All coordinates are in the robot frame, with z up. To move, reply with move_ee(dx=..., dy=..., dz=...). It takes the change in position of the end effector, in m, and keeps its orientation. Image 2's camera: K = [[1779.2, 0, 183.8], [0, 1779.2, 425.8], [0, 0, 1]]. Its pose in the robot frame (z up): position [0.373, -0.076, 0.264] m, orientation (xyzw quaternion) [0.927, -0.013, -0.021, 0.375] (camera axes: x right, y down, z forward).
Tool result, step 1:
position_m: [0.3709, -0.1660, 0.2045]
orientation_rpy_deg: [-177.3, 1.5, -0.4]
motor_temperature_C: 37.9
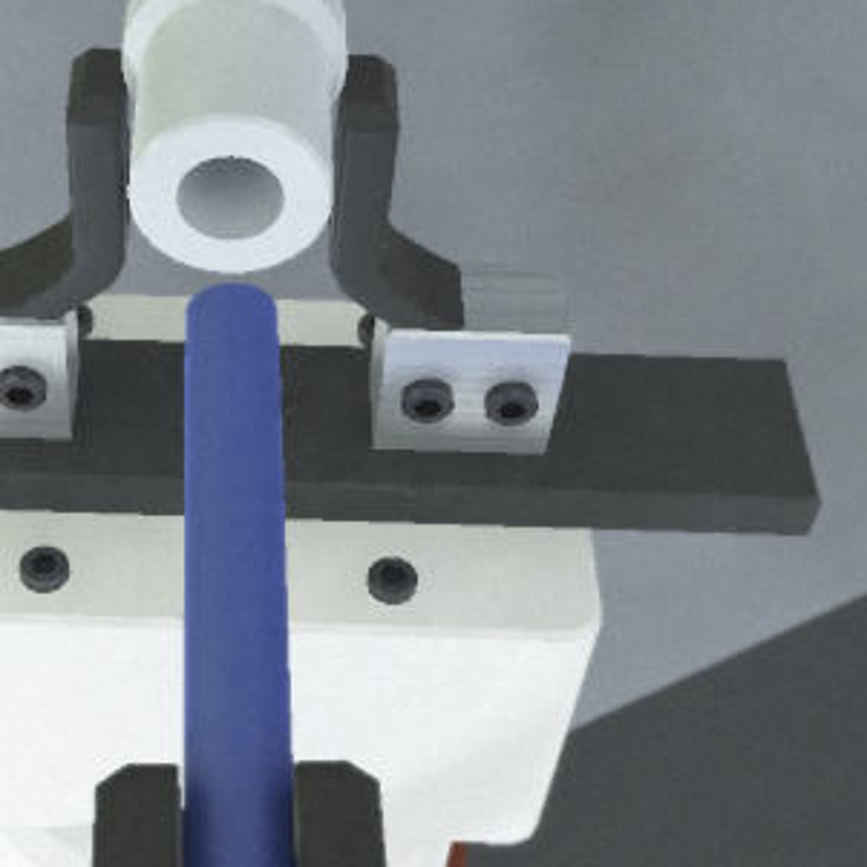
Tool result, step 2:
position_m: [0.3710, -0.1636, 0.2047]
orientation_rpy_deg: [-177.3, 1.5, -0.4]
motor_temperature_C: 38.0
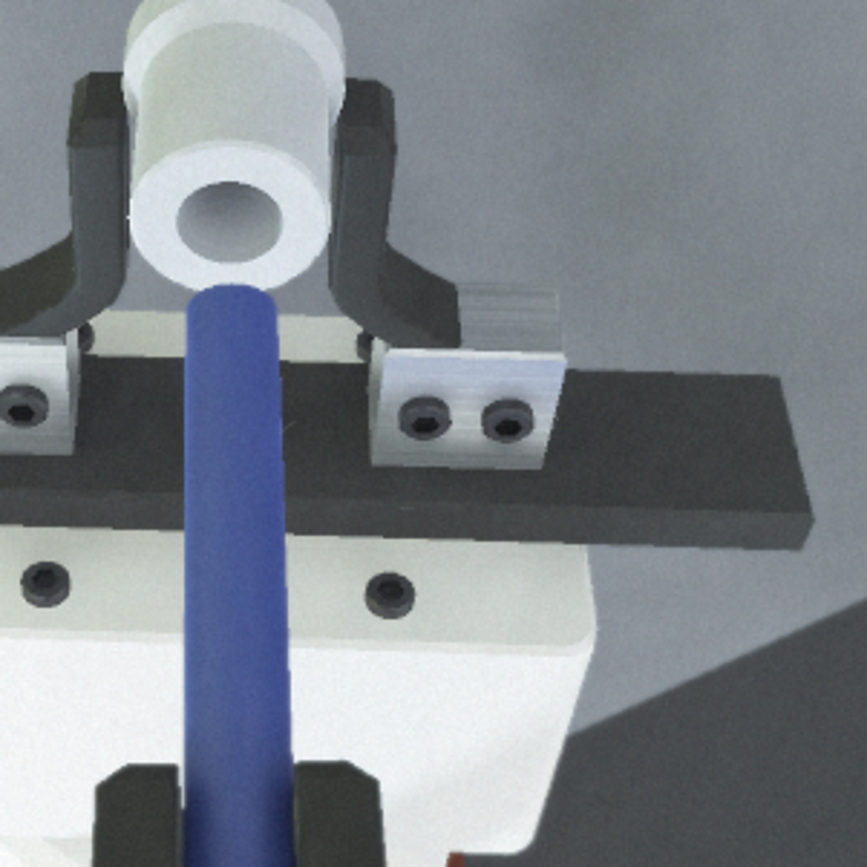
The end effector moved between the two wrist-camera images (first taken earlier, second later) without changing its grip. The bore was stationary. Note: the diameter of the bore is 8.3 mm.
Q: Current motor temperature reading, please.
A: 38.0 C
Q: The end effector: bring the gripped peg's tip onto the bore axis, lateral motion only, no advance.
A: move_ee(dx=-0.0005, dy=-0.0037, dz=-0.0002)
